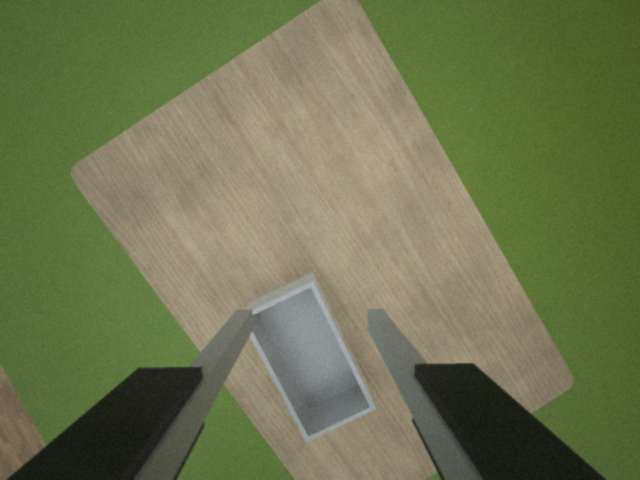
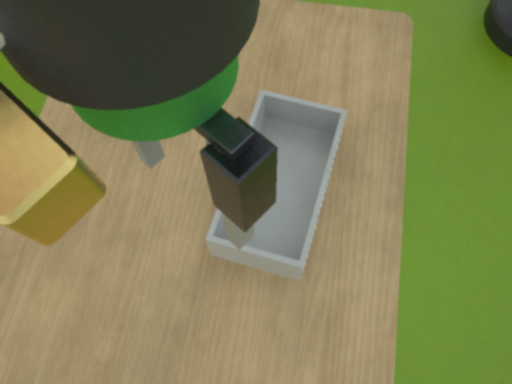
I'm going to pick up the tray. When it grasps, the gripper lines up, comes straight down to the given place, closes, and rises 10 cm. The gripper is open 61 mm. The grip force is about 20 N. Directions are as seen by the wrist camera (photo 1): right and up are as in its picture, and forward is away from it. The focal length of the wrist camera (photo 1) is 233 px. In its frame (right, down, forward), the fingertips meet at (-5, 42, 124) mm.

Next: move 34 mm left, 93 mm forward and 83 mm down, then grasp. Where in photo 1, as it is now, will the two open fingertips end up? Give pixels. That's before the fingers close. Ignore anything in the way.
(245, 374) and (311, 373)

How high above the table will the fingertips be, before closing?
17 mm

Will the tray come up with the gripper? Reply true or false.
true
